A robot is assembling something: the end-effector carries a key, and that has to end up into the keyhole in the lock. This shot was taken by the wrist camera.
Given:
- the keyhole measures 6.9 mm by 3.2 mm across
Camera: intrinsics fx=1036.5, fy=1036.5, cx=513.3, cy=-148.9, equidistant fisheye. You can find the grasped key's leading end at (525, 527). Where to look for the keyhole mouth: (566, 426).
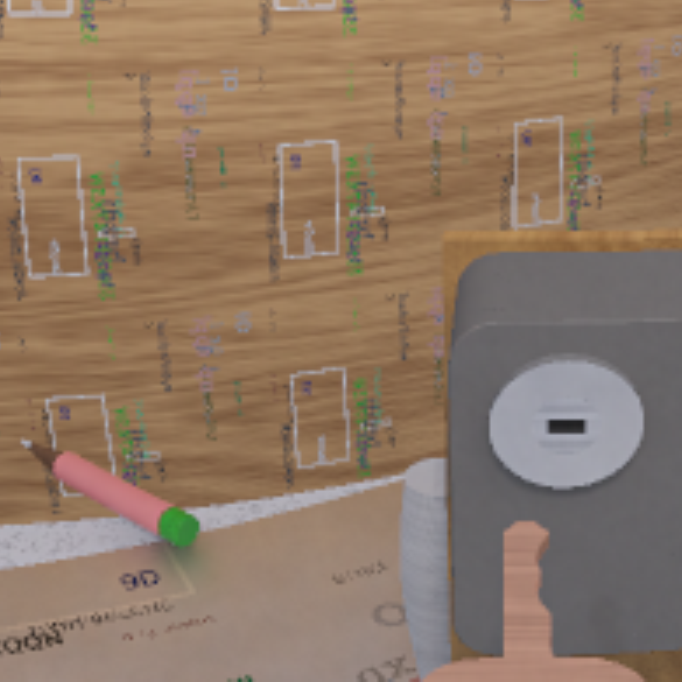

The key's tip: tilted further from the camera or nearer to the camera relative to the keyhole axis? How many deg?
0 degrees

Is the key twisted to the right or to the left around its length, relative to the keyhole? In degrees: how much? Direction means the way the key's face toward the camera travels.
Unclear from this view: probably between 6 degrees left and 22 degrees right. A closer look or another angle would help.

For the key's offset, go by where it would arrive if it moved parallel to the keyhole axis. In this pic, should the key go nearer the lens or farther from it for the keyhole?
Farther

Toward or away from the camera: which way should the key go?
Away from the camera

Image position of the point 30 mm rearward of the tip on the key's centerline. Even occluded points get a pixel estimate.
(531, 670)

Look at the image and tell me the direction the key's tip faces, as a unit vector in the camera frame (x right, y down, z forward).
[-0.01, 0.02, 1.00]

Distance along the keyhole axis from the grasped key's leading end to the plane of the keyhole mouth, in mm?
40.4 mm

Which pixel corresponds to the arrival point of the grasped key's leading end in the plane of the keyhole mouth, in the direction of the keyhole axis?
(521, 392)
